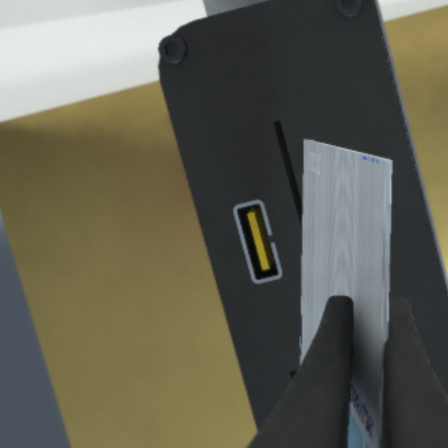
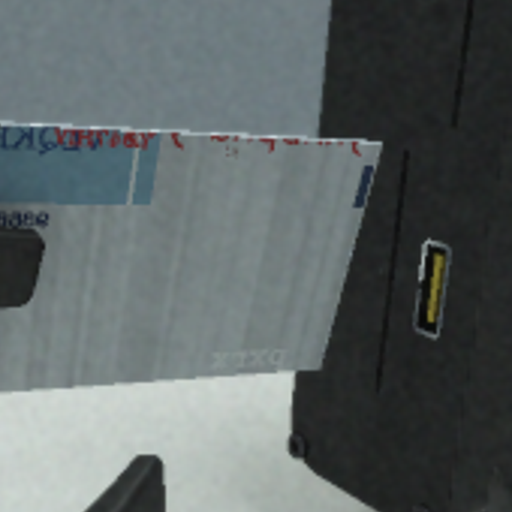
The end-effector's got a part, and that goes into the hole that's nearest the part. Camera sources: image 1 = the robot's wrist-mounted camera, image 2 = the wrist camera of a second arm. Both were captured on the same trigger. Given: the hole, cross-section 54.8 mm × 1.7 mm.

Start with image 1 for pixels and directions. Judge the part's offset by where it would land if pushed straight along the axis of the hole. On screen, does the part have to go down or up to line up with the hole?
Up
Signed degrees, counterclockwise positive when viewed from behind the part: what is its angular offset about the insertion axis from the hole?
-16
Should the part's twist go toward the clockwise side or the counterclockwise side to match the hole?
counterclockwise
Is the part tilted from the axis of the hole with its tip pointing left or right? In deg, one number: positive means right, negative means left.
-13
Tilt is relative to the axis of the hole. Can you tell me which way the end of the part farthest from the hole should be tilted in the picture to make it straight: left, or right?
Left
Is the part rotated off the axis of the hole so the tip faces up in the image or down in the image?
down
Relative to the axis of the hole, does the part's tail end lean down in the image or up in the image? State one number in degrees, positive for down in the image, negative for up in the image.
-3
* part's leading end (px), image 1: (303,257)
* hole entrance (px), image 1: (305,230)
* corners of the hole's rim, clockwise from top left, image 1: (273,124), (280,122), (336,333), (329,335)
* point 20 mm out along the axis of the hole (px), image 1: (296,247)
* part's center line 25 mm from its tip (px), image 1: (318,278)
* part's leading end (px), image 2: (348,262)
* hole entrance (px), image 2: (391,275)
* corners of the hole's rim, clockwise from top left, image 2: (403,151), (409,153), (379,391), (374,388)
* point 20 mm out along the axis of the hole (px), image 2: (322,283)
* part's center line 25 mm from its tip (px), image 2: (238,264)
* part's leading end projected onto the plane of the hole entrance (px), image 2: (393,258)
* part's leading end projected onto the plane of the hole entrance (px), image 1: (309,245)
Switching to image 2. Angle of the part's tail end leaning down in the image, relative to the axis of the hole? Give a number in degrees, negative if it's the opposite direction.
-4
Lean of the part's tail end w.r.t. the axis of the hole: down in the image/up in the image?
up
